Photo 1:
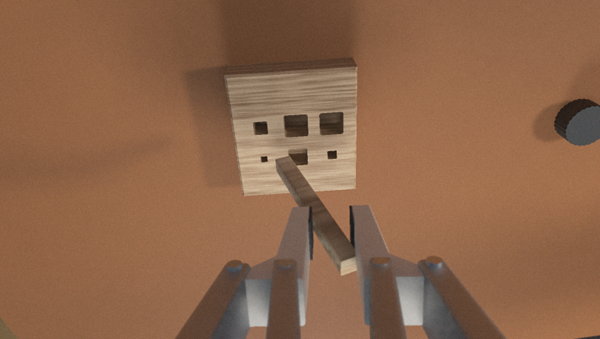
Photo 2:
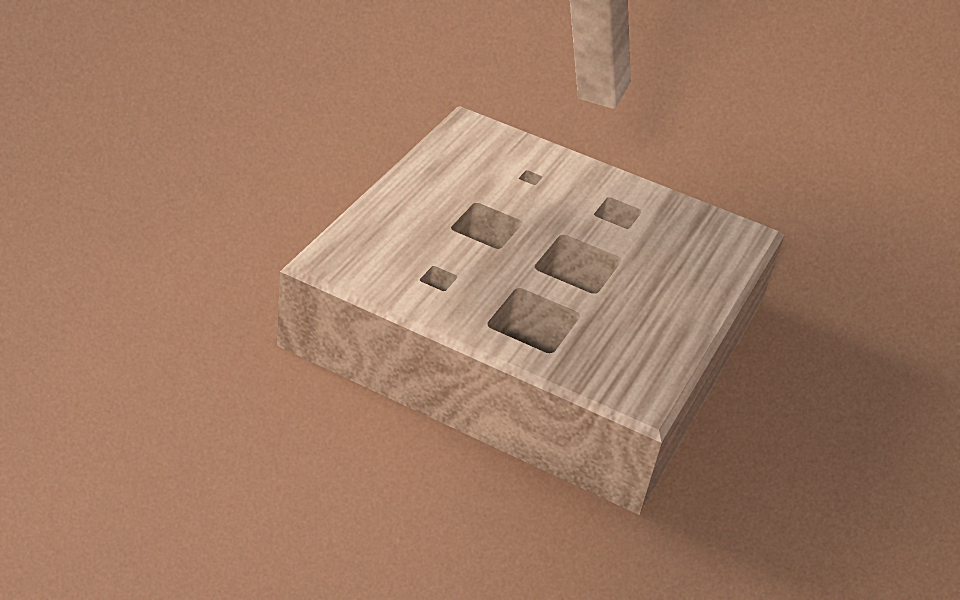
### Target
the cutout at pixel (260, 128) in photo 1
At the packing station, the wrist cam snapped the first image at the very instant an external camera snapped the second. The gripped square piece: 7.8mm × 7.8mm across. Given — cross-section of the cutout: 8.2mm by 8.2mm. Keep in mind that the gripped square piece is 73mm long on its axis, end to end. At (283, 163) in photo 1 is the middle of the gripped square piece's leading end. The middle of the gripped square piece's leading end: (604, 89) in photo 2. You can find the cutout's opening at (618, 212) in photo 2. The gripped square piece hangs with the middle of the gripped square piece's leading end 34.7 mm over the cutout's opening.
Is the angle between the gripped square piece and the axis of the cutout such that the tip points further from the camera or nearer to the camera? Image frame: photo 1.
nearer
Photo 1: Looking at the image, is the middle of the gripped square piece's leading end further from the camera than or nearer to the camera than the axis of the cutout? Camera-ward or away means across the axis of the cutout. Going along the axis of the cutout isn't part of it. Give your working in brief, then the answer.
Photo 1: tip at (283, 163), cutout at (260, 128)
Photo 2: tip at (604, 89), cutout at (618, 212)
Let g be the gap along the axis, d the offset away from photo 1's camera, and s the offset to the right in photo 1
s ≈ 13.4 mm
In photo 1 it looks 16.2 mm out along the axis: 0.42 g + 0.91 d - 0.06 s = 16.2
In photo 2 it looks 21.8 mm out along the axis: 0.81 g + 0.23 d - 0.53 s = 21.8
Solving: g = 35.0 mm, d = 2.6 mm
Final answer: further
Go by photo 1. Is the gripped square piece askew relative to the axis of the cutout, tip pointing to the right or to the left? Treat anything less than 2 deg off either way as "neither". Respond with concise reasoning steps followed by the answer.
Tip at (283, 163)
50 mm back along its center line: (324, 226)
If it were straight, that would be at (282, 224)
The difference has a component of 42.6 px to the right
At about 2.44 px/mm, that's 42.6 / 2.44 = 17.5 mm
Its rear end leans asin(17.5 / 50) = 20° that way, so its tip points to the left
Final answer: left
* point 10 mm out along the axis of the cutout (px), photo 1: (259, 135)
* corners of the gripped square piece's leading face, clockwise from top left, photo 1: (275, 159), (289, 155), (290, 167), (276, 171)
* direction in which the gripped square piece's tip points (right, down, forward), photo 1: [-0.37, -0.53, 0.76]
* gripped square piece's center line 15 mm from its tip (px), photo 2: (600, 31)
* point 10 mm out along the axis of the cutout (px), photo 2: (627, 173)
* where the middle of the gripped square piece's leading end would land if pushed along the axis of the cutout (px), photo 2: (572, 235)
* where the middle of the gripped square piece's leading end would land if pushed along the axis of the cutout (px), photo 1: (283, 134)
